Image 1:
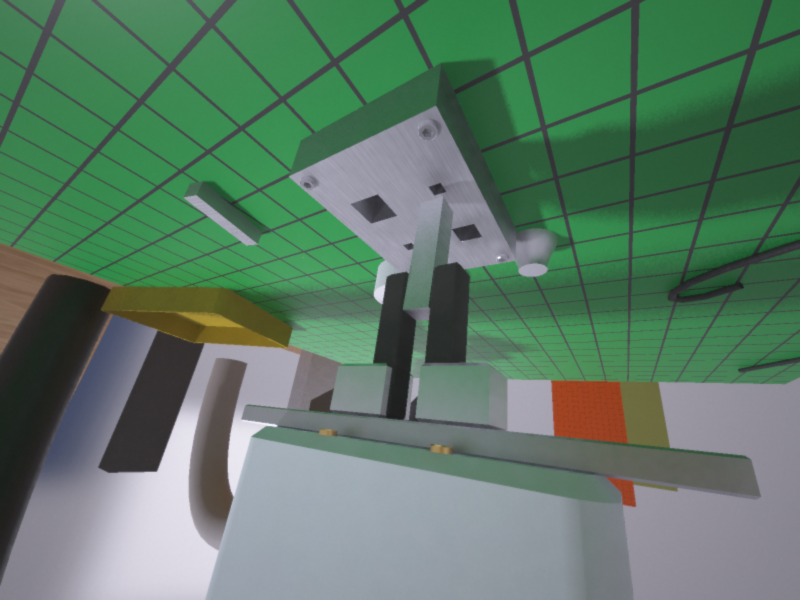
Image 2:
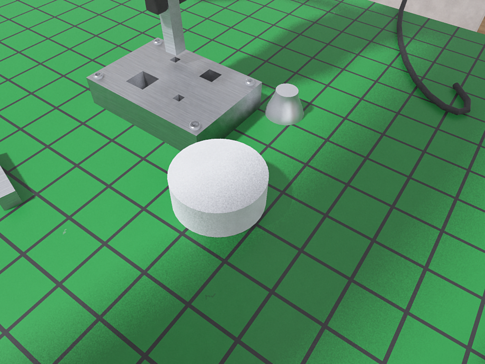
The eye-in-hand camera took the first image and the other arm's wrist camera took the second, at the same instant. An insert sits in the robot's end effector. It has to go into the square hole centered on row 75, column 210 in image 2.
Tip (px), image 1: (437, 207)
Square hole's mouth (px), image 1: (466, 233)
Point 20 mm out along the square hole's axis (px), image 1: (464, 271)
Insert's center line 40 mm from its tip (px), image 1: (424, 301)
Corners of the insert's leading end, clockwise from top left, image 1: (420, 202), (443, 196), (453, 212), (431, 218)
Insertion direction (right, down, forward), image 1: [0.12, -0.92, 0.38]
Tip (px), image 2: (175, 50)
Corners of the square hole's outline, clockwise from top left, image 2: (198, 76), (209, 69), (221, 74), (211, 81)
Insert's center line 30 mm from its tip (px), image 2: (168, 5)
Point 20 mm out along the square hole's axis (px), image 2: (209, 46)
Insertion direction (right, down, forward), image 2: [-0.03, 0.66, 0.75]
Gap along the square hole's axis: 7 mm
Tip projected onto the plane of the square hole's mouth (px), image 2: (177, 60)
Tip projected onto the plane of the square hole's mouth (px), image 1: (438, 192)
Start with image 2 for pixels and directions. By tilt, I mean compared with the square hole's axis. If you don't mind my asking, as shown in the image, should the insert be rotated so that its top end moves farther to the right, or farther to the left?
Its top end should move 2.3° farther to the right.
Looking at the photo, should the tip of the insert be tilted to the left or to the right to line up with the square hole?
To the left.
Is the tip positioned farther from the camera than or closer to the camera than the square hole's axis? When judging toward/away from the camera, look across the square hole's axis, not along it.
Farther
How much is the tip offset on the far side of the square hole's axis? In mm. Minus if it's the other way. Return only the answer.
20
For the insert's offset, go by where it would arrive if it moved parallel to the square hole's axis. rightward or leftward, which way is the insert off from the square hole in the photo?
leftward
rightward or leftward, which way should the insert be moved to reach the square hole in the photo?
rightward
